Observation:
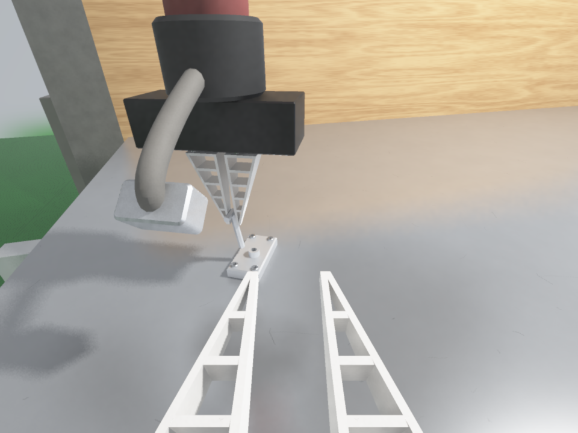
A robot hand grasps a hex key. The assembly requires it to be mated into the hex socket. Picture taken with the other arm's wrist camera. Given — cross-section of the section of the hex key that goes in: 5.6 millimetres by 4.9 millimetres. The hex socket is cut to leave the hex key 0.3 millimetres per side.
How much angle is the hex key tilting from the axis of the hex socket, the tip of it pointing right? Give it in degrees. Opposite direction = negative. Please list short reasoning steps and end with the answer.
Tip at (242, 246)
30 mm back along its center line: (234, 220)
If it were straight, that would be at (239, 220)
The difference has a component of 4.8 px left
At about 1.1 px/mm, that's 4.8 / 1.1 = 4.4 mm
Its top leans asin(4.4 / 30) = 8° that way, so its tip points right
=> 8
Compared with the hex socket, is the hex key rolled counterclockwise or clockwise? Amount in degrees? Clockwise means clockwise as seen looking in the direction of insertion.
Unclear from this view: somewhere between 32 degrees clockwise and 34 degrees counterclockwise. I'd look again from closer, or from another side.
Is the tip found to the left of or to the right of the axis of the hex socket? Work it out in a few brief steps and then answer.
Tip at (242, 246), hex socket at (253, 249)
Gap along the axis ≈ 0.5 mm
Pushed straight in, it lands at (242, 247)
Its miss has a component of 11.3 px left
Scale that way ≈ 1.04 px/mm
Offset = 11.3 / 1.04 = 10.9 mm
=> left
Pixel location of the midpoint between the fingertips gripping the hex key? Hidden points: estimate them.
(234, 223)
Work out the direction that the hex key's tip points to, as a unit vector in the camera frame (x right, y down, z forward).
[0.16, 0.86, 0.49]
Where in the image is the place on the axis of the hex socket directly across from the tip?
(253, 249)
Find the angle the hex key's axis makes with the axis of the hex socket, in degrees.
9 degrees
